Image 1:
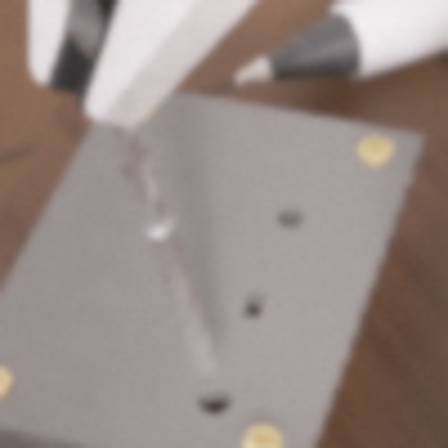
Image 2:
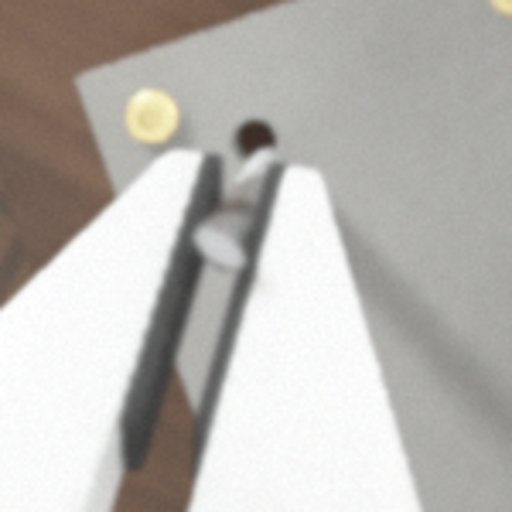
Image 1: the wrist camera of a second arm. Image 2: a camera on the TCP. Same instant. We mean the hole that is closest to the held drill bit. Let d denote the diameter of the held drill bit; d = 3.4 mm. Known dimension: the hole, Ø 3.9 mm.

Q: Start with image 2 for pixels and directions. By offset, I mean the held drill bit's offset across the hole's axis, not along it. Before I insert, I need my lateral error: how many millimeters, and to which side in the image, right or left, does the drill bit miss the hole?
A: 1.9 mm, right

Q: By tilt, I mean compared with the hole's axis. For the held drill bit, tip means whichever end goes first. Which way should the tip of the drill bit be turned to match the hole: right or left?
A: Right

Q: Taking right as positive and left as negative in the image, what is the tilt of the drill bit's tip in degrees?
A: -6°

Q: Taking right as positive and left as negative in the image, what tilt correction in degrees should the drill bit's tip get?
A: 6°

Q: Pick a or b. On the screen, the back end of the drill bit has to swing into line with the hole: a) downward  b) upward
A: a

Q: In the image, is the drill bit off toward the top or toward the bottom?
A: Bottom

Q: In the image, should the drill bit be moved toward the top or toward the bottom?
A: Top
